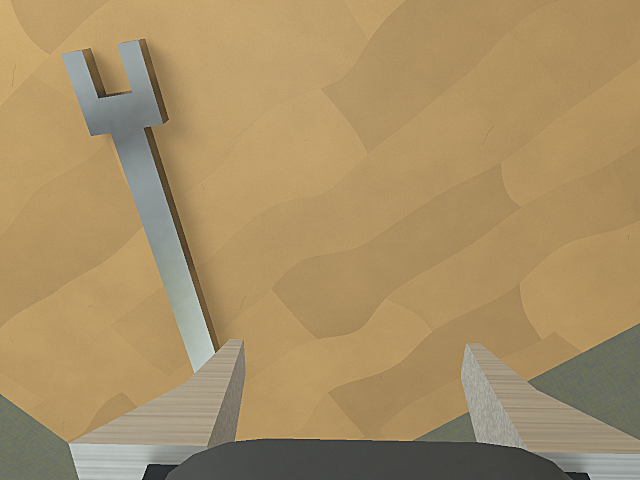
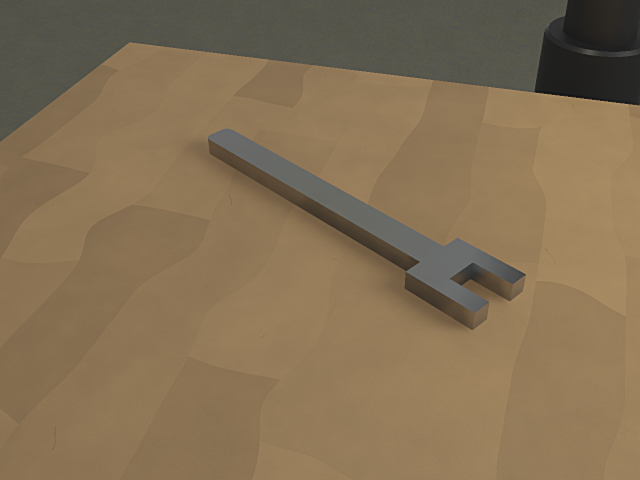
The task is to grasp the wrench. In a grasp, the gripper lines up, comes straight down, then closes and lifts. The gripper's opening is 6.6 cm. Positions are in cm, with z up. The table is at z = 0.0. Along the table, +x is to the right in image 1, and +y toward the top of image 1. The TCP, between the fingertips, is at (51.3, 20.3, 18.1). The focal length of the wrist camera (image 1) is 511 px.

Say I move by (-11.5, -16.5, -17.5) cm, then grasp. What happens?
It swings in the fingers, since they grip too far from its center of mass.
